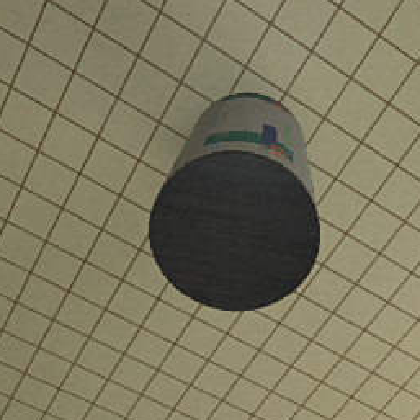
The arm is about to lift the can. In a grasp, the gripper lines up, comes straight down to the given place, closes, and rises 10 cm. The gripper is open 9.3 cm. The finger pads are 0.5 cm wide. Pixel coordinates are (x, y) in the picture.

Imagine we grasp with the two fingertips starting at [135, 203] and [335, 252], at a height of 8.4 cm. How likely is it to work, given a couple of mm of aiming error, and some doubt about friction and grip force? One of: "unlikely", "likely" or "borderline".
borderline
